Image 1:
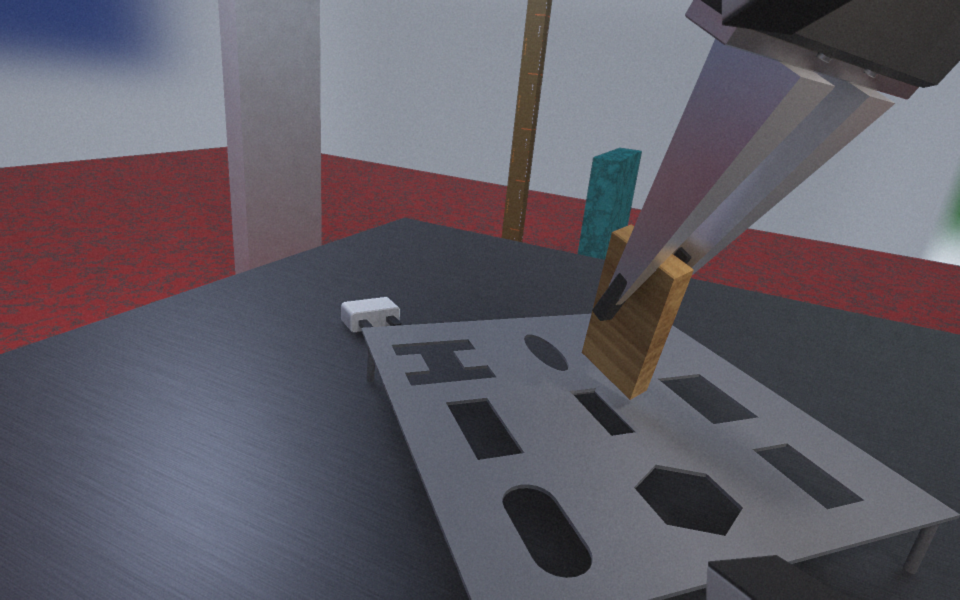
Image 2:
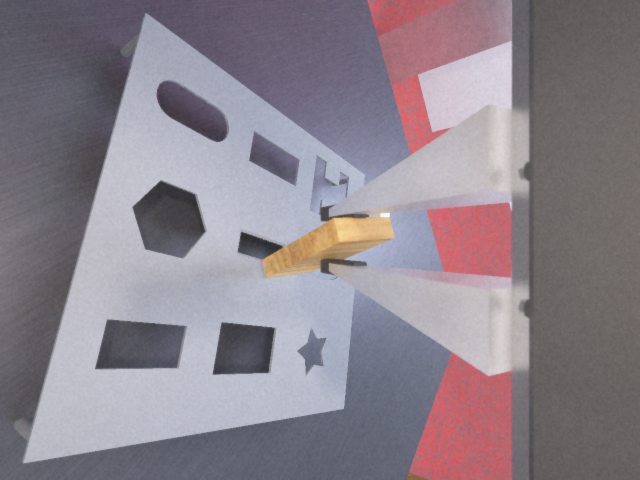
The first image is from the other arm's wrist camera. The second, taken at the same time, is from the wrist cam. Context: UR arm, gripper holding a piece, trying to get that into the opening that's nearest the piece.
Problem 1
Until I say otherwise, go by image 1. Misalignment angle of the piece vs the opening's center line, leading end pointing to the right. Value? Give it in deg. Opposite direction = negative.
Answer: -4

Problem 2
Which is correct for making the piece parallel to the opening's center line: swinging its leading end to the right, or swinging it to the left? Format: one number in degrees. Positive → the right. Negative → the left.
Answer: 4

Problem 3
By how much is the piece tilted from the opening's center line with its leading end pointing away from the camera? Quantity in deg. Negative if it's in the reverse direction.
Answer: 21

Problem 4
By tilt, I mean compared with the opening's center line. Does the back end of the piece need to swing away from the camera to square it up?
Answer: Yes

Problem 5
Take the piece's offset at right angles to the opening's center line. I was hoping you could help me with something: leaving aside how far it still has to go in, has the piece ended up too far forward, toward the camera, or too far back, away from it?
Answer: back

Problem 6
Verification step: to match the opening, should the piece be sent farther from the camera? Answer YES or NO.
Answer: NO

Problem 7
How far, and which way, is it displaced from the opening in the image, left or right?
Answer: 1 mm right

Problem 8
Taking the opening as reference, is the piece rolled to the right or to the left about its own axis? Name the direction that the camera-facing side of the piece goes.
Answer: Right

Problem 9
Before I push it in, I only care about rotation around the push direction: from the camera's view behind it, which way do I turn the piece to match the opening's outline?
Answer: Clockwise
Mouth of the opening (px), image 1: [603, 410]
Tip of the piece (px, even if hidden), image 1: [613, 371]
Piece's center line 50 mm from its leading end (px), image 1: [635, 302]
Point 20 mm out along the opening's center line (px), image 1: [609, 376]
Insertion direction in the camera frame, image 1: [-0.09, 0.93, 0.37]
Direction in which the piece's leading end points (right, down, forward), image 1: [-0.05, 0.73, 0.68]
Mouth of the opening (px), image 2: [262, 248]
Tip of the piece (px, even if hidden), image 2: [288, 266]
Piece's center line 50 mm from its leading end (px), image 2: [330, 245]
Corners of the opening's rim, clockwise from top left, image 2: [242, 231], [284, 245], [281, 264], [238, 252]
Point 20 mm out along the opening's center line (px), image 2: [283, 247]
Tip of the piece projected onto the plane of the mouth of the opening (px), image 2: [272, 266]
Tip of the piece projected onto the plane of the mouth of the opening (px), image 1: [608, 396]

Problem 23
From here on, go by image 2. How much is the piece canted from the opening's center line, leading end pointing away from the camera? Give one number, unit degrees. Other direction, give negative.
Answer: 17

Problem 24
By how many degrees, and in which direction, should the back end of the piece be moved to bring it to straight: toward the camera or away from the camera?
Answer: 17°, away from the camera
